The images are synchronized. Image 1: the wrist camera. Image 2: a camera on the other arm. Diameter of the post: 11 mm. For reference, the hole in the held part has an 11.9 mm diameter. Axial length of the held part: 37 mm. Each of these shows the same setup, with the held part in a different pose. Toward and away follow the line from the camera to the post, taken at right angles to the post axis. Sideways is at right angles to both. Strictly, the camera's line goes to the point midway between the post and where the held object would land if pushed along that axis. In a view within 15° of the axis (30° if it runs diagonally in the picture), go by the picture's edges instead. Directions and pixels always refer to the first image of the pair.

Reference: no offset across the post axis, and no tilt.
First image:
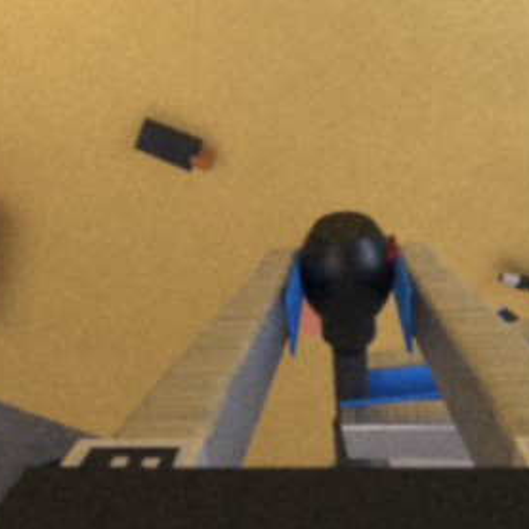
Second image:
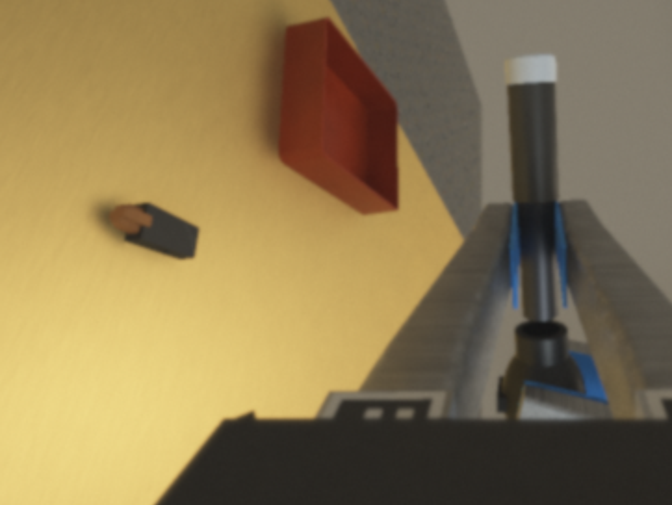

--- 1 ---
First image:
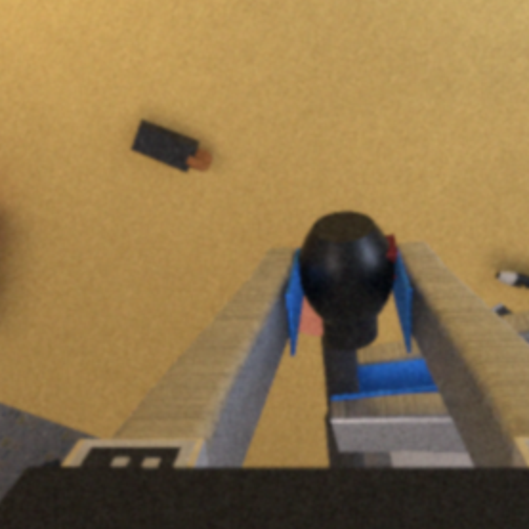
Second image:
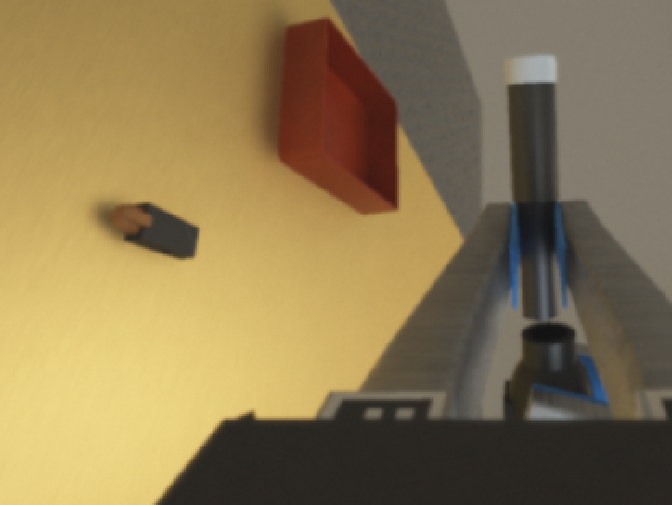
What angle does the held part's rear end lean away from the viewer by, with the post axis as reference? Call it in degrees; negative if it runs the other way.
0
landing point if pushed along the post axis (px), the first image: [351, 343]

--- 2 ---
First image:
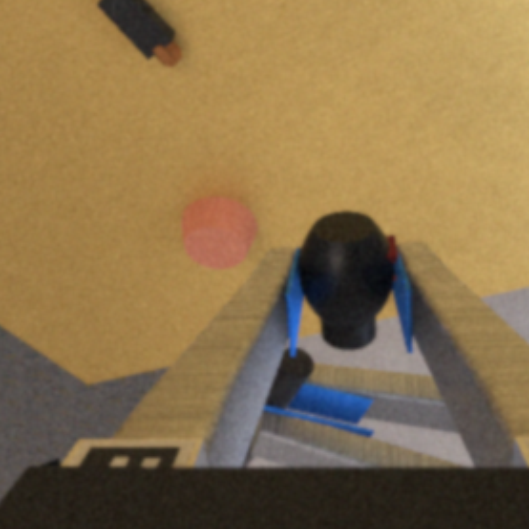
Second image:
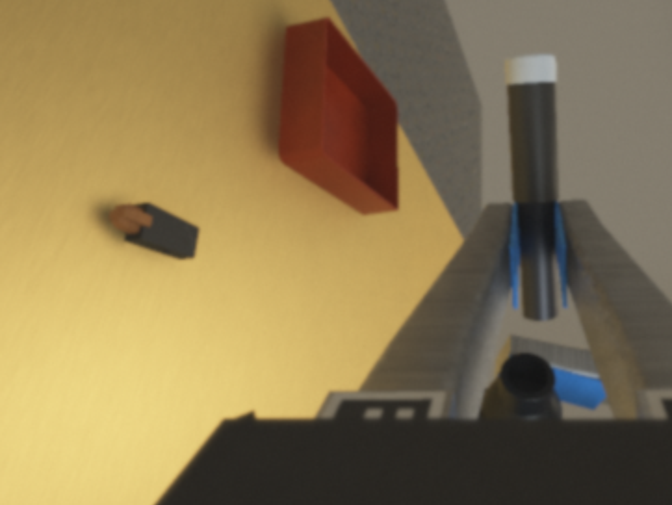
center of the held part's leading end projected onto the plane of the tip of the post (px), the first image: [327, 359]

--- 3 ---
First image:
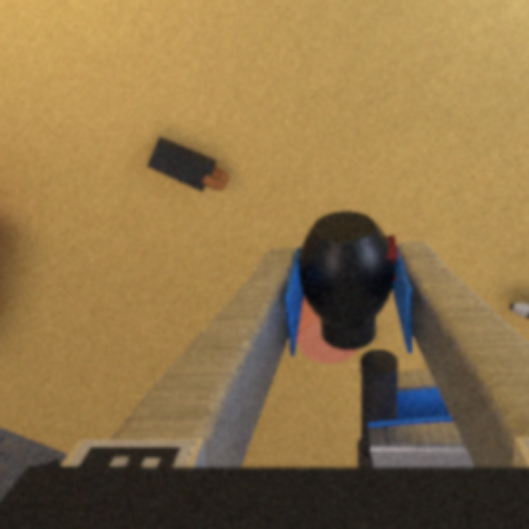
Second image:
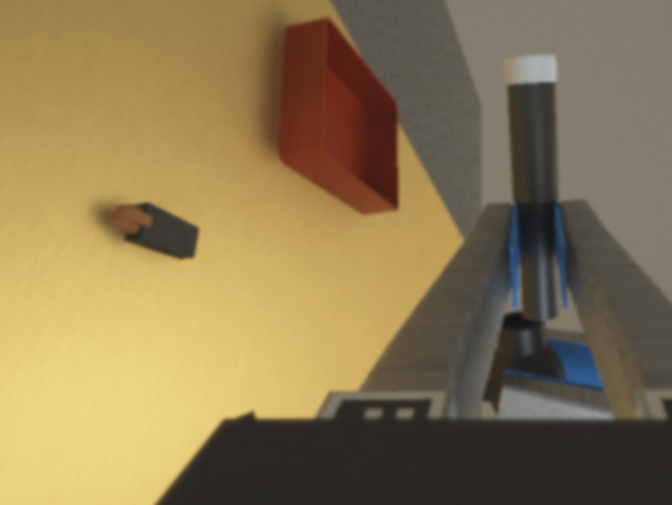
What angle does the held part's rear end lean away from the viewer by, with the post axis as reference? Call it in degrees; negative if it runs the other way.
-3
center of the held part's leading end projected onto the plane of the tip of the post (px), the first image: [349, 346]
